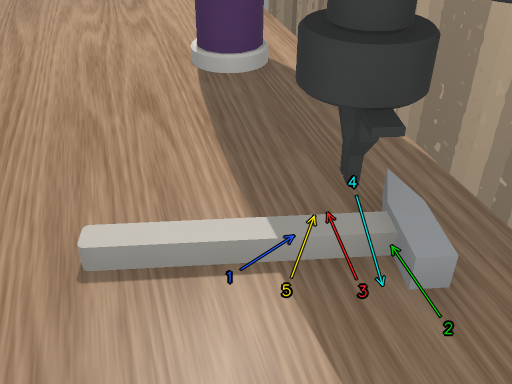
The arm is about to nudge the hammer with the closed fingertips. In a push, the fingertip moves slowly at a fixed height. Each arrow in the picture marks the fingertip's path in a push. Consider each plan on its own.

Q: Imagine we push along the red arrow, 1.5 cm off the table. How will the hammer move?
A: It slides, and turns clockwise by about 35° (seen from above).

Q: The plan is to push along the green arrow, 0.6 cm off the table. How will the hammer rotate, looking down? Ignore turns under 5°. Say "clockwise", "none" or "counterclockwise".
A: none
